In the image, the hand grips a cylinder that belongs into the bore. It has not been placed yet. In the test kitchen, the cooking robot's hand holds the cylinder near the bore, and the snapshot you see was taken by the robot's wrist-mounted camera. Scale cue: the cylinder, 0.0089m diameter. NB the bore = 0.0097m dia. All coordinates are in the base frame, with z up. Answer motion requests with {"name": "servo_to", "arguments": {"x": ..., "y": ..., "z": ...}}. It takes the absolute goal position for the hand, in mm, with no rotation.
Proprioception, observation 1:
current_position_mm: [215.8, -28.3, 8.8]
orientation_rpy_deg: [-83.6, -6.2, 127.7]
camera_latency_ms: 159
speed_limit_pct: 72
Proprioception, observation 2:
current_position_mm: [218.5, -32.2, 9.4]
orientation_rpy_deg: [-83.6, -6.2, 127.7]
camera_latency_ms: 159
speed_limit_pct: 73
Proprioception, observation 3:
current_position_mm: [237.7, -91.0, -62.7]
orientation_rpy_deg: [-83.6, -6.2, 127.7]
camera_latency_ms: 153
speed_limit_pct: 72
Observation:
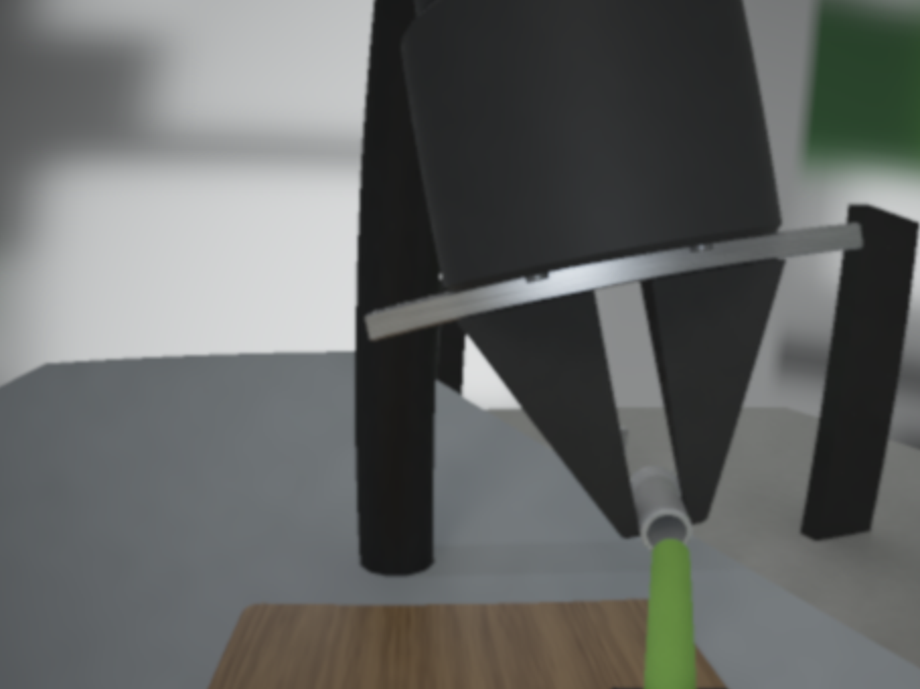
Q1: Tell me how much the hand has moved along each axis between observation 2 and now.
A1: [19.2, -58.8, -72.1]
